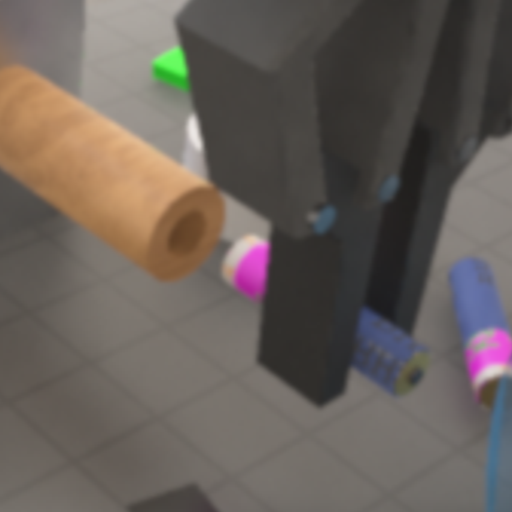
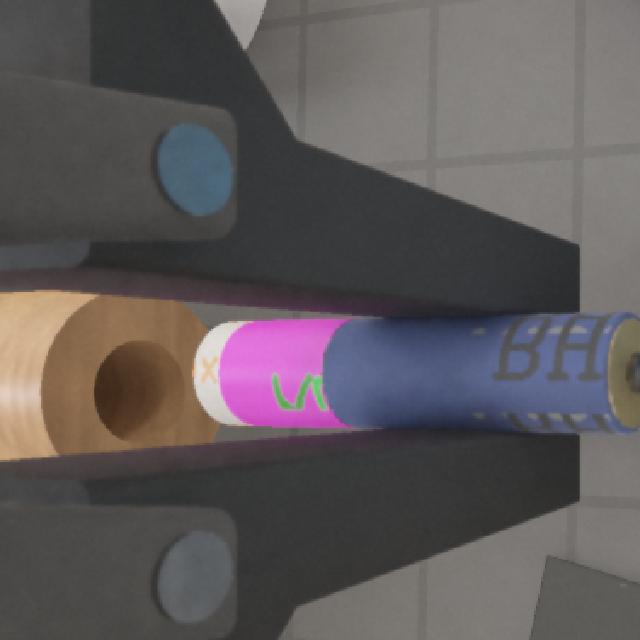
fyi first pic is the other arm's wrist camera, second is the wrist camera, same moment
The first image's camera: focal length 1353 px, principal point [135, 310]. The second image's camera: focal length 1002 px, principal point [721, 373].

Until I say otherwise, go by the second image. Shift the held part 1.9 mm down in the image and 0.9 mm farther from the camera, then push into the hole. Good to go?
Yes. It's already straight, so go ahead.
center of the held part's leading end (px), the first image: [240, 258]
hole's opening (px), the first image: [187, 234]
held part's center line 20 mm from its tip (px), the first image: [314, 308]
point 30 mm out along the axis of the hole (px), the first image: [293, 306]
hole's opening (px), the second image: [141, 391]
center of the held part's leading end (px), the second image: [233, 373]
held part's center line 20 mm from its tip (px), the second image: [400, 373]
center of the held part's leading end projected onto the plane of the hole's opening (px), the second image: [134, 373]
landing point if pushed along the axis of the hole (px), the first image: [194, 227]
